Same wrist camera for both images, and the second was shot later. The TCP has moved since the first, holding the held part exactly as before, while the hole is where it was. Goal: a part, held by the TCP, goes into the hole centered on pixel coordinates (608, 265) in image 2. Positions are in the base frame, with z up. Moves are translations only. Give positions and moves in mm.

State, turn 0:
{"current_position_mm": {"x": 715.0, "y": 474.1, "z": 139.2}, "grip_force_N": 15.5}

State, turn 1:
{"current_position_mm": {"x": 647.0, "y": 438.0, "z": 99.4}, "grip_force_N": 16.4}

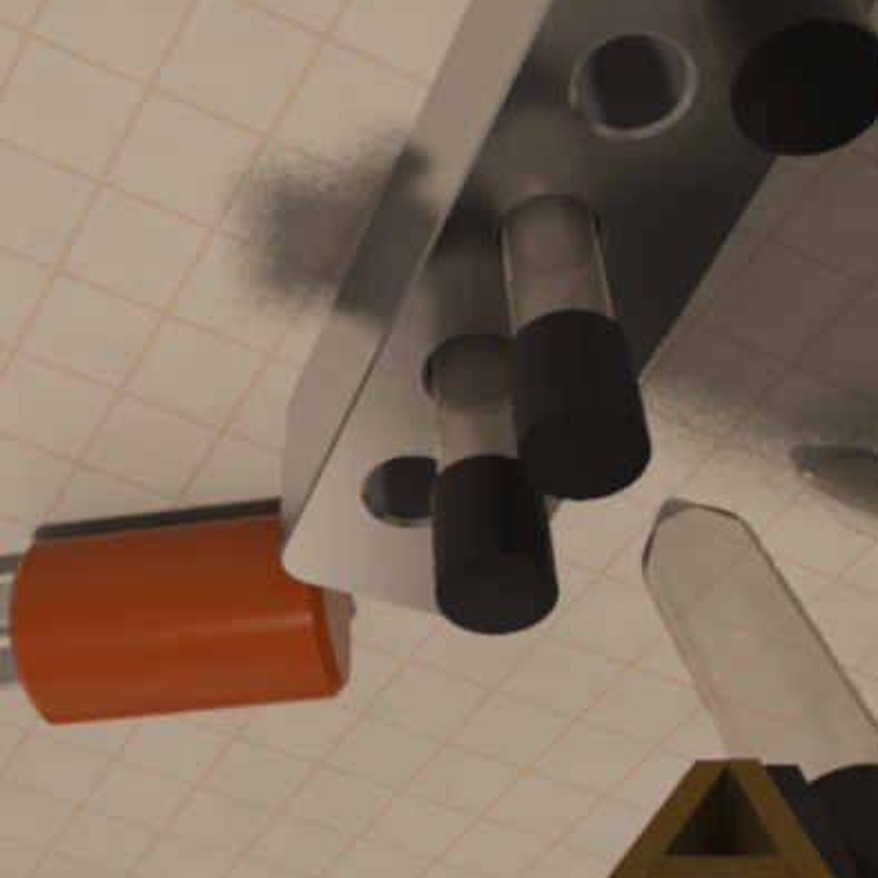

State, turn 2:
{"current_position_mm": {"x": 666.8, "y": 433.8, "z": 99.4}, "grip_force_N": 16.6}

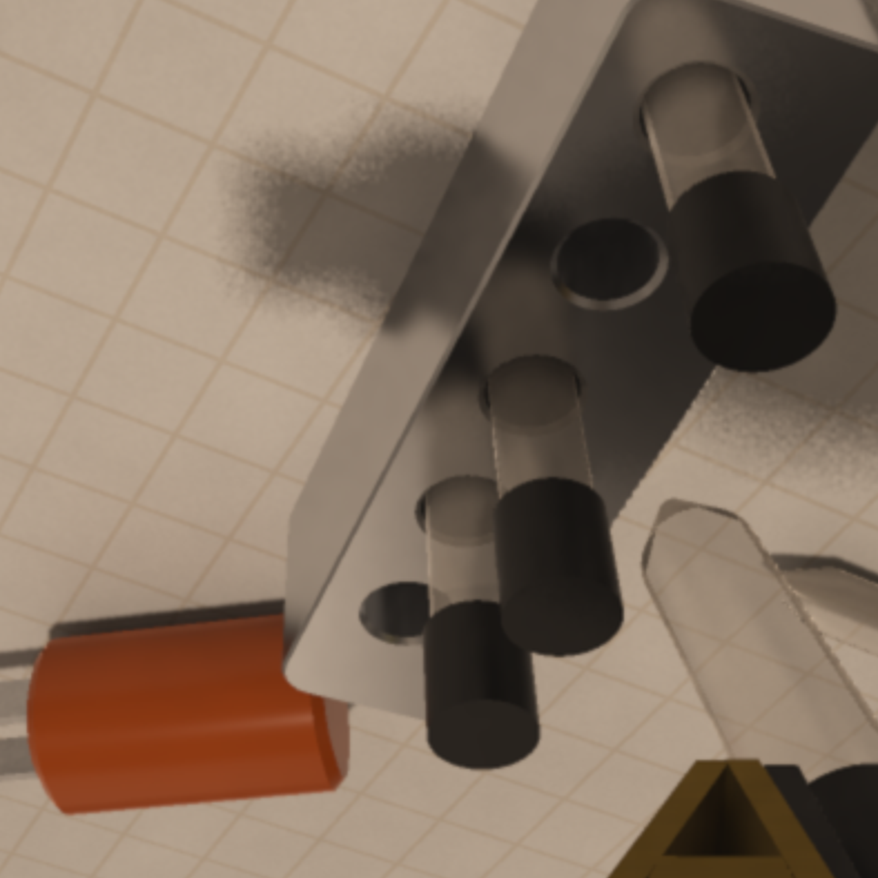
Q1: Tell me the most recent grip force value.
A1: 16.6 N

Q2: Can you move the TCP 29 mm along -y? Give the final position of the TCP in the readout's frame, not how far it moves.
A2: {"x": 666.8, "y": 404.8, "z": 99.4}

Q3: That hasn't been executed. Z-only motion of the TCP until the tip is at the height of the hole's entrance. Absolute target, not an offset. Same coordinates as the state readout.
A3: {"x": 666.8, "y": 433.8, "z": 65.7}
